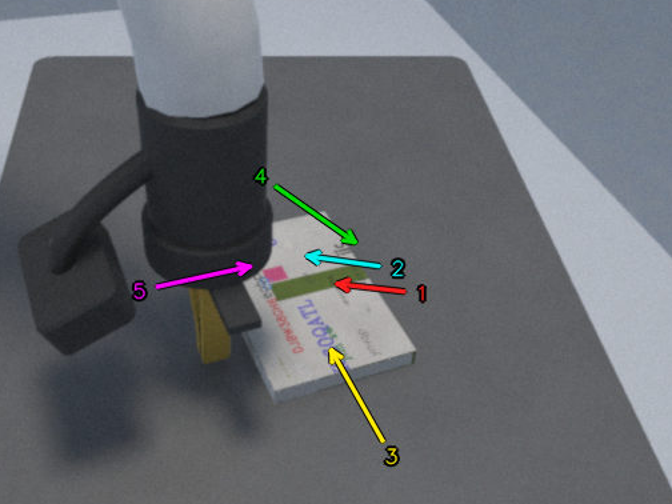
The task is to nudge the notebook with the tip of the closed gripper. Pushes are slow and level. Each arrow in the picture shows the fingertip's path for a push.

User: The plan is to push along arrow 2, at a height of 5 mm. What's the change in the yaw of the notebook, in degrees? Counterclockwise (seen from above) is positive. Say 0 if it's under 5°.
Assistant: 22
